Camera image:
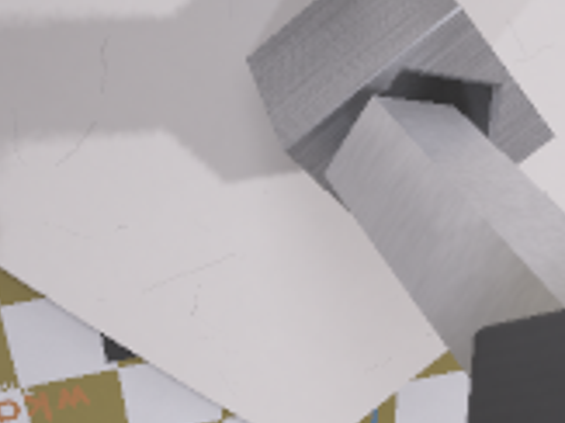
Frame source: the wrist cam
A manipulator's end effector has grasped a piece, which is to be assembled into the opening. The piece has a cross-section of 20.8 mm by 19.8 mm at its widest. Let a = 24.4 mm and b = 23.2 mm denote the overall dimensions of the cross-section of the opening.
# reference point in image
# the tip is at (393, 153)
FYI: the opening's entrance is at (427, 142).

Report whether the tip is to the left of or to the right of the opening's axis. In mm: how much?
Left, 5.1 mm
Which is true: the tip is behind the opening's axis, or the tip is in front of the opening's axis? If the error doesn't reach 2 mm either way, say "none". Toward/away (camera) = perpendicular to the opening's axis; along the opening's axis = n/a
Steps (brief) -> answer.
Tip at (393, 153), opening at (427, 142)
Gap along the axis ≈ 3.6 mm
Pushed straight in, it lands at (385, 141)
Its miss has a component of 22.7 px toward the viewer
Scale that way ≈ 5.36 px/mm
Offset = 22.7 / 5.36 = 4.2 mm
Answer: In front
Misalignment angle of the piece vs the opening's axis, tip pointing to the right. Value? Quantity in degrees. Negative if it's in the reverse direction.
-6
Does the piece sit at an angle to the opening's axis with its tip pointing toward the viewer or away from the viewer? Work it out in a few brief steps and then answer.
Tip at (393, 153)
30 mm back along its center line: (485, 261)
If it were straight, that would be at (468, 281)
The difference has a component of 7.4 px toward the viewer
At about 5.78 px/mm, that's 7.4 / 5.78 = 1.3 mm
Its rear end leans asin(1.3 / 30) = 2° that way, so its tip points away from the viewer
Answer: Away
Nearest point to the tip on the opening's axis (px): (435, 154)
